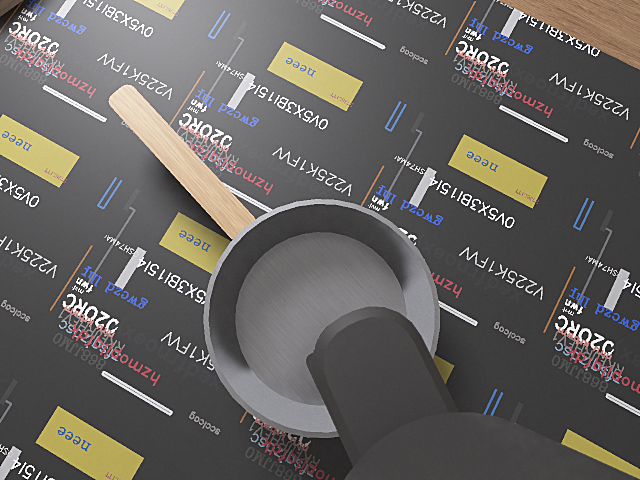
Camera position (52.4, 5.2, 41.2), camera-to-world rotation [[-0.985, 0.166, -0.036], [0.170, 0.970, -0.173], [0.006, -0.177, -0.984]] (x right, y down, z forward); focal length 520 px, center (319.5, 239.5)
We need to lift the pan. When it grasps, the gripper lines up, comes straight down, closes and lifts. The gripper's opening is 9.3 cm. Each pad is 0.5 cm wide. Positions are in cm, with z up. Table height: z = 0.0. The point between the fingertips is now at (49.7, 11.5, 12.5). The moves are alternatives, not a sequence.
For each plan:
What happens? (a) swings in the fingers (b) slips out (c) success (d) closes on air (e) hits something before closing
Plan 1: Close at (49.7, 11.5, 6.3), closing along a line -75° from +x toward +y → d
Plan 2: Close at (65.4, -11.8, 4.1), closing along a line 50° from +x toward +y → a
